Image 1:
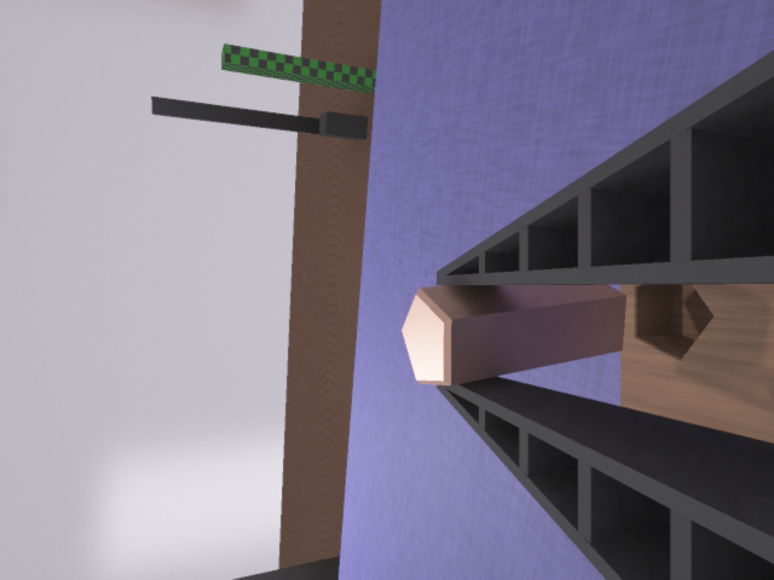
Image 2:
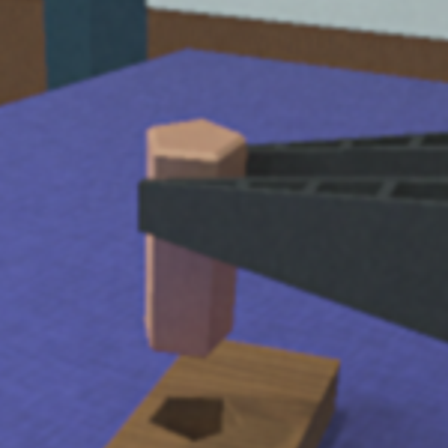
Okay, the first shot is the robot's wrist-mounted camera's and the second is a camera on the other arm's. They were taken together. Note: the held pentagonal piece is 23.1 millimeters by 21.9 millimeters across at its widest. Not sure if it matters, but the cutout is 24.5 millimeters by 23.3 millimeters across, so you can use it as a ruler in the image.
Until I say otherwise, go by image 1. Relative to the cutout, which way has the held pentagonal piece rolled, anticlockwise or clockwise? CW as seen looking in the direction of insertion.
Anticlockwise

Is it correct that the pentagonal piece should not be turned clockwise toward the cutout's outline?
No

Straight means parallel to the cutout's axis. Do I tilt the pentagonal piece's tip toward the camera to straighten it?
Yes.

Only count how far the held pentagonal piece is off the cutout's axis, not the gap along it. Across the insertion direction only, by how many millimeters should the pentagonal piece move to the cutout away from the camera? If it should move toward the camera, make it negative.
-3.2 mm

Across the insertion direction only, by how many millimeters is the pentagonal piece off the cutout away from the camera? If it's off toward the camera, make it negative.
+3.2 mm
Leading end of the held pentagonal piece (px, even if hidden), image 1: (596, 314)
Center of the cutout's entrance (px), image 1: (667, 313)
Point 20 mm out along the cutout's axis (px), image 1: (613, 315)
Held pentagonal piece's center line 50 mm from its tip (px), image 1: (435, 339)
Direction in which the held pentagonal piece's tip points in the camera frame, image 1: [0.91, -0.09, 0.41]
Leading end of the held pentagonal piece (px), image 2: (186, 336)
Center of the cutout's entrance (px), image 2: (195, 415)
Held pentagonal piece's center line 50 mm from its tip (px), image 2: (193, 149)
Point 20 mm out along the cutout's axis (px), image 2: (197, 348)
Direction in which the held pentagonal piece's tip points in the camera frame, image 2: [0.01, 0.80, 0.60]
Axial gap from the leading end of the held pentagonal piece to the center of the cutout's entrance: 22.7 mm
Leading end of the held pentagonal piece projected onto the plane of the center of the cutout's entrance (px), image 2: (184, 413)
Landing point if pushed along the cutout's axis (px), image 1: (656, 313)
